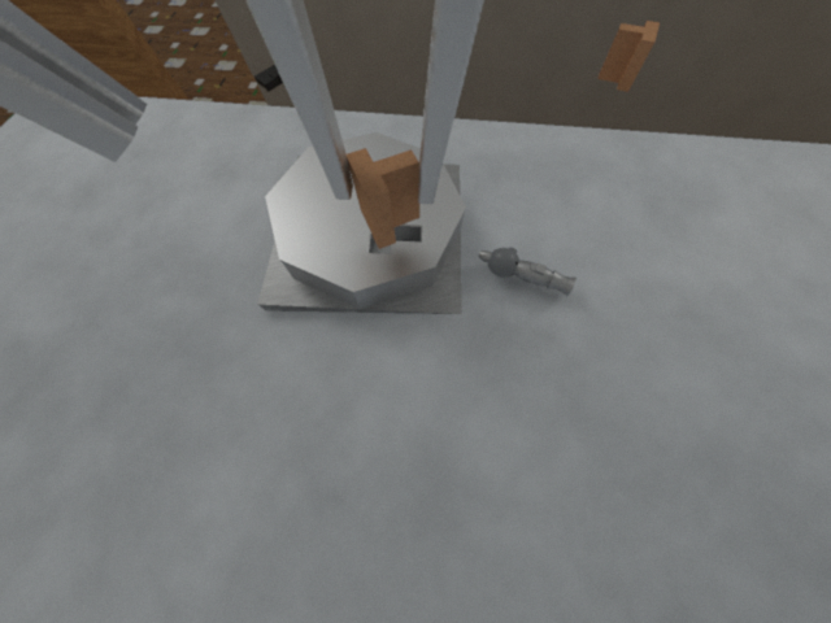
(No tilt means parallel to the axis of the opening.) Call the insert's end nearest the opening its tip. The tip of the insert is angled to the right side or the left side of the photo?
It is angled to the right side.
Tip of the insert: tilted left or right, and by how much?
Right by 2.1°
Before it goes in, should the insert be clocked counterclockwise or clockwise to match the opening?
clockwise
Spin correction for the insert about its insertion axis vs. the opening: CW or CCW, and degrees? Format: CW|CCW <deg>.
CW 26.8
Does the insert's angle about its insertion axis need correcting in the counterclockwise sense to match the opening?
No.
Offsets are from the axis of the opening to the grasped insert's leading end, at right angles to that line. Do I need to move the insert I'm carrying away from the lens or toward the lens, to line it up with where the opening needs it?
I need to move it away from the lens.
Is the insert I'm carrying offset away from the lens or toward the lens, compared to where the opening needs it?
It's offset toward the lens.
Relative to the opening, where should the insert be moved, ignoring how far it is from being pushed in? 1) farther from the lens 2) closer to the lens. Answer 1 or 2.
1
